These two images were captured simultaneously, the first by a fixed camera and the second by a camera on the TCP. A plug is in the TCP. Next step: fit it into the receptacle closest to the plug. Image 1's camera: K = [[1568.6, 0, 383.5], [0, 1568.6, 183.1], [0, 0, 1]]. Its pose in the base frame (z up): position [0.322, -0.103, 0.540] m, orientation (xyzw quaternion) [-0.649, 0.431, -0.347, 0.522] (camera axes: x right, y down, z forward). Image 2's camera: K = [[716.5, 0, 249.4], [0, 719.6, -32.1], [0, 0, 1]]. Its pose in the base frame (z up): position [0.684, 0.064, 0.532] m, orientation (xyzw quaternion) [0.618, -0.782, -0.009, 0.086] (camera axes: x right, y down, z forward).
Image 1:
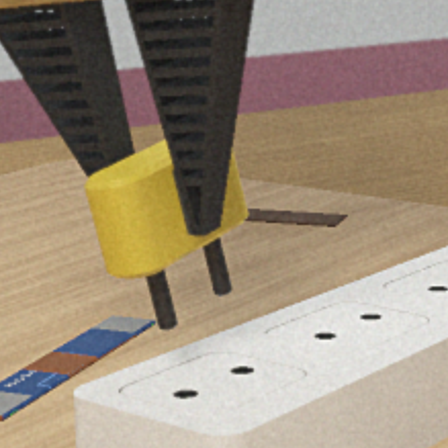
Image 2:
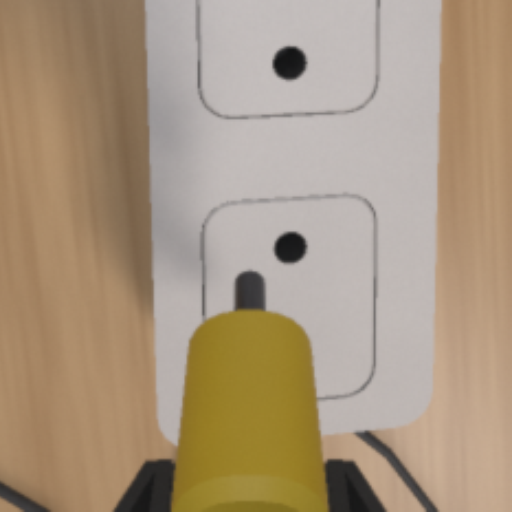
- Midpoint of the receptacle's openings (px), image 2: (290, 302)
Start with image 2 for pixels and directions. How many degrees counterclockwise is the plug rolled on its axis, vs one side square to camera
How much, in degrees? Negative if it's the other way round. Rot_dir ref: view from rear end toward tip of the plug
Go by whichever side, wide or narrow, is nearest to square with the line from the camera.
0
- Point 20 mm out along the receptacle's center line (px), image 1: (212, 295)
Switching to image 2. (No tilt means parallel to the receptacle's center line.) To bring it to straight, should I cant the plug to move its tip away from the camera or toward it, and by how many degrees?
Tip away from the camera, 8°
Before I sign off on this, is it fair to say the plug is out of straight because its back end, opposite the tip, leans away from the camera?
Yes
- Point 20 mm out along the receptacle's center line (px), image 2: (316, 385)
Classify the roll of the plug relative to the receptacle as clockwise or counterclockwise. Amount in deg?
0°
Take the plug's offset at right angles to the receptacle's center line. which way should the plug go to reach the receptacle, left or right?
right
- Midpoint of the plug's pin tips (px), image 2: (249, 335)
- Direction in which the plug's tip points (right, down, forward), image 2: [0.00, -0.29, 0.96]
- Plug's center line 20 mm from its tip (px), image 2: (249, 468)
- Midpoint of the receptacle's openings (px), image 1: (214, 381)
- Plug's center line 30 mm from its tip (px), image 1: (165, 184)
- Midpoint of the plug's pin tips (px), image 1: (196, 309)
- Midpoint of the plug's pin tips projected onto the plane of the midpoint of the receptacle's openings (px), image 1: (198, 369)
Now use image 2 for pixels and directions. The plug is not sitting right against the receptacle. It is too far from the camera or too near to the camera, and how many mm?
Too near to the camera, by 6 mm.
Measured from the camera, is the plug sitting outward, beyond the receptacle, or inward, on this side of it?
Inward
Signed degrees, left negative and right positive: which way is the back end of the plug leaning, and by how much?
-9°
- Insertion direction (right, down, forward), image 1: [0.00, 0.98, 0.21]
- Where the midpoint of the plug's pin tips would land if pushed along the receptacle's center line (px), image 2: (239, 282)
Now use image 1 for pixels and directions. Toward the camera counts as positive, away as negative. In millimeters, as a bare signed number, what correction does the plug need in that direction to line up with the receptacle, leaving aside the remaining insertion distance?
9
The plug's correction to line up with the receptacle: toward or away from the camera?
Toward
